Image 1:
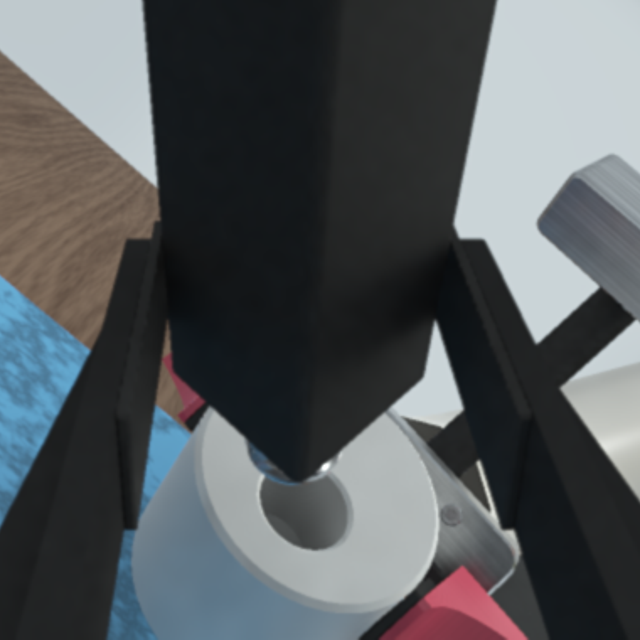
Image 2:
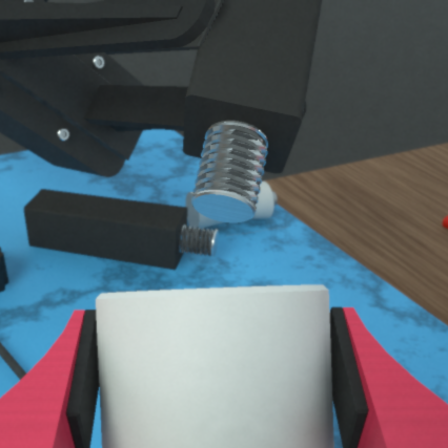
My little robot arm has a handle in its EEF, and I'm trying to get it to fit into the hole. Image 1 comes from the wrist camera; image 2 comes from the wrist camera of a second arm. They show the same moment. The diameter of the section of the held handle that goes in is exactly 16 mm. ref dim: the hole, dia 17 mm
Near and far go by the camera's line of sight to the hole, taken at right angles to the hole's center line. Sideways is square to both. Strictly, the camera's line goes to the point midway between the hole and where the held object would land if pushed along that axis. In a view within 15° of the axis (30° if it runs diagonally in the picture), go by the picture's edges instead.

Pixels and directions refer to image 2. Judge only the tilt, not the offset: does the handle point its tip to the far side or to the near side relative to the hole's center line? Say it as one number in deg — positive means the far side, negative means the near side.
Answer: -18
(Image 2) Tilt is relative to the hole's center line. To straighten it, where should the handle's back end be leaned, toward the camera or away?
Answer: It should be leaned toward the camera.
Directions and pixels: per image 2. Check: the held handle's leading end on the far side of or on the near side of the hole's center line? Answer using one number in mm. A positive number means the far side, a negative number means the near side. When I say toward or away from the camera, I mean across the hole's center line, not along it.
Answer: 9.4
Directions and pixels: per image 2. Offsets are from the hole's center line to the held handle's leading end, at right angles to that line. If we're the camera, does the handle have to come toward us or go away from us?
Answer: toward us
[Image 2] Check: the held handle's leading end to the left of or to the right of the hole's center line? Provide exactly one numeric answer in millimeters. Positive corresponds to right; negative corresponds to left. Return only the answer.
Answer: 5.3
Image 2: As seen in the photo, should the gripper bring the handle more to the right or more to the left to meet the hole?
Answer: It should bring it more to the left.
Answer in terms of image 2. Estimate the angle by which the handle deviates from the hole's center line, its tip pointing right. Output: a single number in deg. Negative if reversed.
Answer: -13
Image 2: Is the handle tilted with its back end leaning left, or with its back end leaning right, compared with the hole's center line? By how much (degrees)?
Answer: 13 degrees right
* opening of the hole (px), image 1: (306, 502)
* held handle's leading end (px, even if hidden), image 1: (294, 443)
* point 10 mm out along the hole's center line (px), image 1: (330, 474)
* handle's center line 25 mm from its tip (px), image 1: (299, 345)
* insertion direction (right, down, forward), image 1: [-0.37, 0.66, 0.65]
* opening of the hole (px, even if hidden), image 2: (202, 290)
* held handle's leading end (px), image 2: (222, 209)
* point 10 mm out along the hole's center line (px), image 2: (200, 245)
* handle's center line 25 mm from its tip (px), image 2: (241, 118)
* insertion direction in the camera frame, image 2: [0.04, 1.00, 0.02]
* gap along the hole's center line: 19.0 mm
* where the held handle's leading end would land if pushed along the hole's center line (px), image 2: (225, 289)
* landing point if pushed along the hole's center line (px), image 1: (249, 501)
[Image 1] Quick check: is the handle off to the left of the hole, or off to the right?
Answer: It's off to the left.
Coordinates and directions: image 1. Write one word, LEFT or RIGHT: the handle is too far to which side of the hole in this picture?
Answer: LEFT
